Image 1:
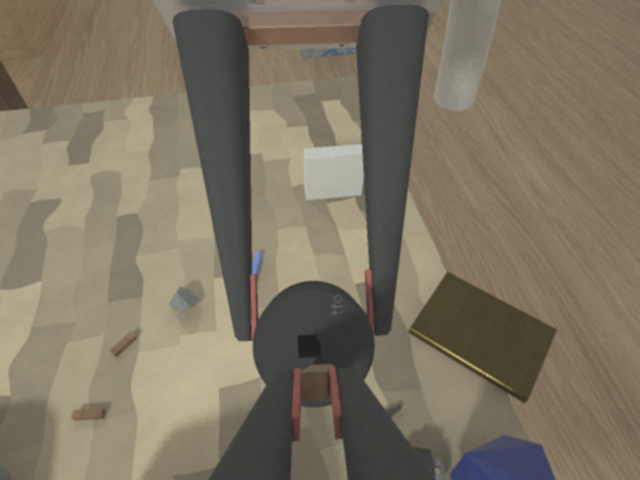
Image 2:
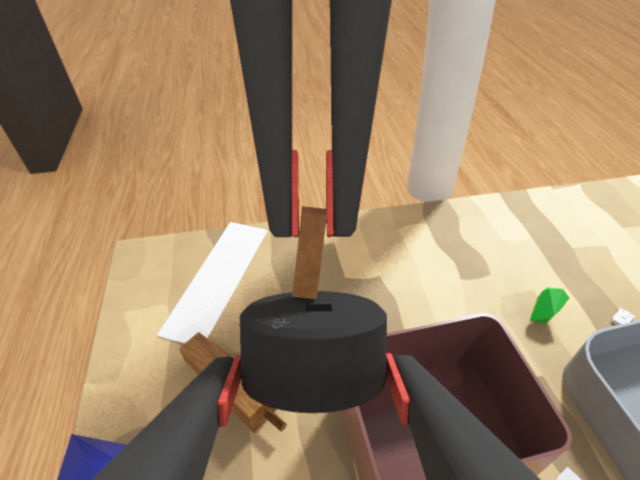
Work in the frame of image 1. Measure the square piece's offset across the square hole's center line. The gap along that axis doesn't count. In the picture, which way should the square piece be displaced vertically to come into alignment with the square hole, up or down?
Up
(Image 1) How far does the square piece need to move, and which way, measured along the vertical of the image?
9.3 mm toward the top
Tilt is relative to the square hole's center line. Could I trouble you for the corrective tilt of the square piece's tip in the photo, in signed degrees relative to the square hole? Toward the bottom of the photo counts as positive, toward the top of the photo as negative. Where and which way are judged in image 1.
-11°
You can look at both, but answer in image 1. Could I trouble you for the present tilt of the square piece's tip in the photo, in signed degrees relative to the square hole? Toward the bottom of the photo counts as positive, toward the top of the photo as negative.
+11°
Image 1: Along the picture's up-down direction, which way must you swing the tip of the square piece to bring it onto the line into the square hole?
Upward
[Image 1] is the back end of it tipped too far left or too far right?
left
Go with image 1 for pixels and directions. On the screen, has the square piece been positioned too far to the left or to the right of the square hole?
It has been positioned too far to the right.
